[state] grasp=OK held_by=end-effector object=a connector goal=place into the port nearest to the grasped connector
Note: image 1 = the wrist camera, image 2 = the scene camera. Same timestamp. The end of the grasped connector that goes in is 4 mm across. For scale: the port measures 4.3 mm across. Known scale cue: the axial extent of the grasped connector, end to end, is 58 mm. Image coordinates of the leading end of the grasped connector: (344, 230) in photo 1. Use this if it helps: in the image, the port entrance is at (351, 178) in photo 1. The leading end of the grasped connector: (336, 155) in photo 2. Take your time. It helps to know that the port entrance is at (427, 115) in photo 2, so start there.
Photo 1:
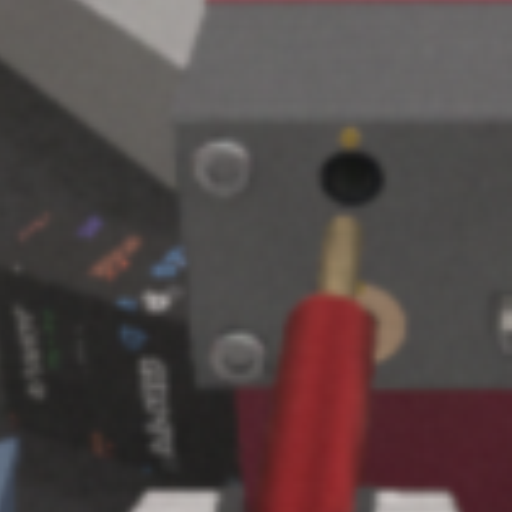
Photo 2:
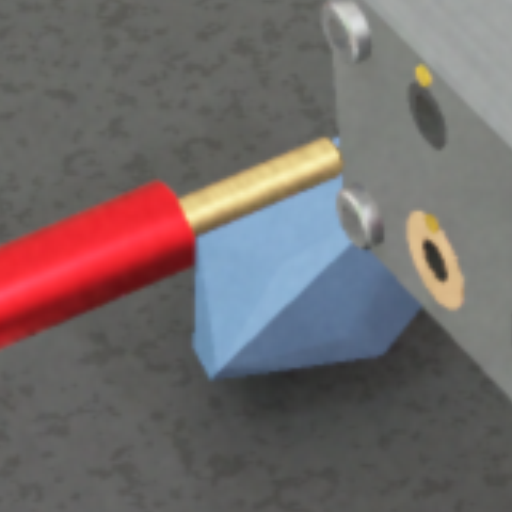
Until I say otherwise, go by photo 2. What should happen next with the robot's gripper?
It's lined up and straight, so slide it straight in.

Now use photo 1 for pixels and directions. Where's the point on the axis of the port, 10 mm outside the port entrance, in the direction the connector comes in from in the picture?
(344, 228)

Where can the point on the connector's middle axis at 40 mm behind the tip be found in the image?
(310, 488)

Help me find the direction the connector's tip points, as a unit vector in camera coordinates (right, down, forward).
[0.03, -0.46, 0.89]

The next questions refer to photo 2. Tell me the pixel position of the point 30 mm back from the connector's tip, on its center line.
(61, 271)

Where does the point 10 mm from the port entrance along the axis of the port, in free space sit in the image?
(339, 153)

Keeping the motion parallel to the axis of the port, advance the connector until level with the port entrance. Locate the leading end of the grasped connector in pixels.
(427, 116)

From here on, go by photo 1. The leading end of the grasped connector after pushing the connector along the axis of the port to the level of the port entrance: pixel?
(351, 178)

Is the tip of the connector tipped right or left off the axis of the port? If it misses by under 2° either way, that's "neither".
neither
